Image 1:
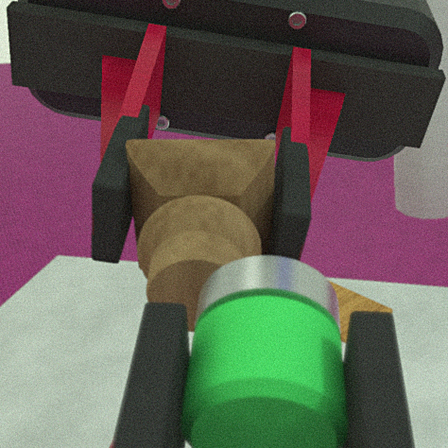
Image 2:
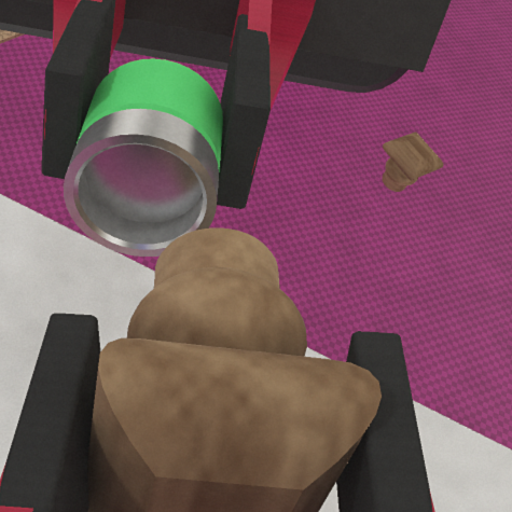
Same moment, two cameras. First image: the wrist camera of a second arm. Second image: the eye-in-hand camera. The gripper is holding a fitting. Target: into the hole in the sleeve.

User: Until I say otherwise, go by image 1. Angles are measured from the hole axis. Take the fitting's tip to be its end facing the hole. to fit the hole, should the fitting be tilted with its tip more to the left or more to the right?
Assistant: left
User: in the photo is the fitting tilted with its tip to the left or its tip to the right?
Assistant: right
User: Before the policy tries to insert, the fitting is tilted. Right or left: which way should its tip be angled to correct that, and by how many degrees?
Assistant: Left, 3 degrees
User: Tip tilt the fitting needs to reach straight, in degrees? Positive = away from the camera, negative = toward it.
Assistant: +5°
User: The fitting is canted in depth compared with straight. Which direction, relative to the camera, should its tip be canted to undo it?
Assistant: Away from the camera
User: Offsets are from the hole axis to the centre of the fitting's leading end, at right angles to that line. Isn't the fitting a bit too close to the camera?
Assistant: No
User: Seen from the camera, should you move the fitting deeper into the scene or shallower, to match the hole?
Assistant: Shallower
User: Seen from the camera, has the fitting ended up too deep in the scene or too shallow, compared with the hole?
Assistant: Too deep
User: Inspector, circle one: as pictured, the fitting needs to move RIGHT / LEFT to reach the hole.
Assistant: Right
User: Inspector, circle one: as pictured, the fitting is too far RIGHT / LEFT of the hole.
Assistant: Left
